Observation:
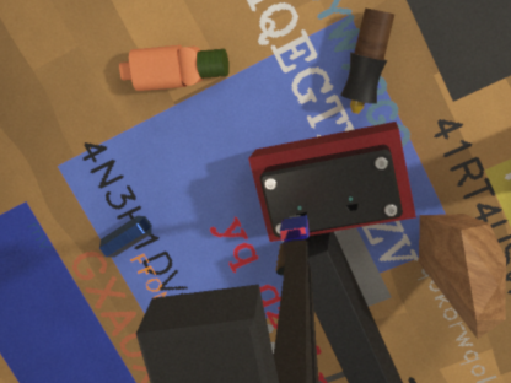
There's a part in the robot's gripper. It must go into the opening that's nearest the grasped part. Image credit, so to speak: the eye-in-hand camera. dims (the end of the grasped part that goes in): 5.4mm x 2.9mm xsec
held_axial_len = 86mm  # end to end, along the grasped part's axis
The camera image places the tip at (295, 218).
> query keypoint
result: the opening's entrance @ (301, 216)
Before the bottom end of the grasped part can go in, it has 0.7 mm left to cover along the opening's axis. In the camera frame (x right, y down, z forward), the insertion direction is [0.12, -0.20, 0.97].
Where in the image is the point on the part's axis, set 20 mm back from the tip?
(294, 226)
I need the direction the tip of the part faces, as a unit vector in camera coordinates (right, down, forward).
[0.00, 0.00, 1.00]
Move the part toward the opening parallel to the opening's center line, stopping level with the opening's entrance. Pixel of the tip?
(295, 217)
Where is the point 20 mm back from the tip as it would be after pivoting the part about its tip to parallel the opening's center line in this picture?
(289, 235)
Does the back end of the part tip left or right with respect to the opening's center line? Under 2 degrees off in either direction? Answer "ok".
right
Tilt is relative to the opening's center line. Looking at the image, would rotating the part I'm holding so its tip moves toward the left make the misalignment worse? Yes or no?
Yes
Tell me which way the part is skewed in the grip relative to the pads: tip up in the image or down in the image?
down
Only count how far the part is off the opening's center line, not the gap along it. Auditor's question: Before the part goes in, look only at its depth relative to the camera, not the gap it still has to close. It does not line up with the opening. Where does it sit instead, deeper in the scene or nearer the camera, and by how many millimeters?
Deeper in the scene, 1.6 mm
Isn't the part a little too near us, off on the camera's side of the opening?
No
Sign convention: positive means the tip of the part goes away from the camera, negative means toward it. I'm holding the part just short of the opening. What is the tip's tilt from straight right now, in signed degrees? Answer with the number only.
13
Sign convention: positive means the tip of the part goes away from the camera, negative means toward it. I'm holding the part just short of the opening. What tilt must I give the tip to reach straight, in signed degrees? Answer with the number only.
-13
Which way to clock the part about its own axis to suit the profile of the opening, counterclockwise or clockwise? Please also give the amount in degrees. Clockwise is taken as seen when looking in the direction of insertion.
Can't tell exactly from this view: probably between 2 degrees clockwise and 26 degrees counterclockwise. I'd look again from closer, or from another side.
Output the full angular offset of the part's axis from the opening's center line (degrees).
13
